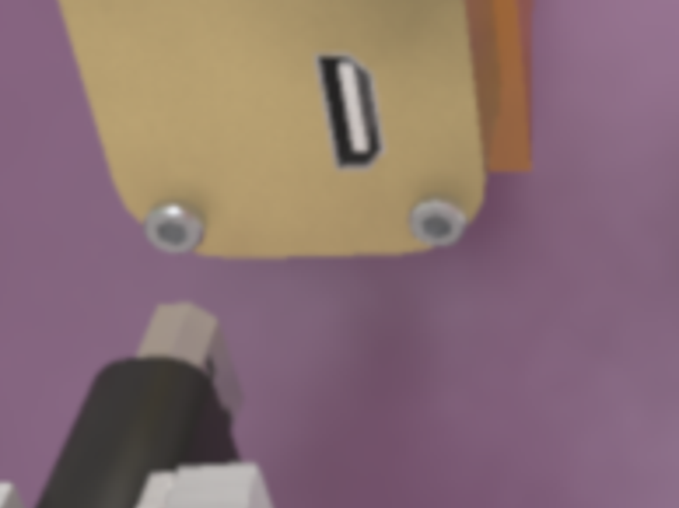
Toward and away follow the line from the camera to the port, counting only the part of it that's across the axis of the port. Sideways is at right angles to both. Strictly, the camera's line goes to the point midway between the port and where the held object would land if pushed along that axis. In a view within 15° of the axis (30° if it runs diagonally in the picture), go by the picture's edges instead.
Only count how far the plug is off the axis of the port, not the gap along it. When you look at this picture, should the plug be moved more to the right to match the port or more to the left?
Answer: right

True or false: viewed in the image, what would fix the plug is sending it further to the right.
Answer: True

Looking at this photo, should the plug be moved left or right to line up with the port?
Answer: It should be moved right.

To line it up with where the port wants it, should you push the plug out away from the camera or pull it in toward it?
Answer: Pull in

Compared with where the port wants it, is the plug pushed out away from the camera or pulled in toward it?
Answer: Pushed out

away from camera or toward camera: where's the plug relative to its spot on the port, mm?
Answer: away from camera, 7.7 mm
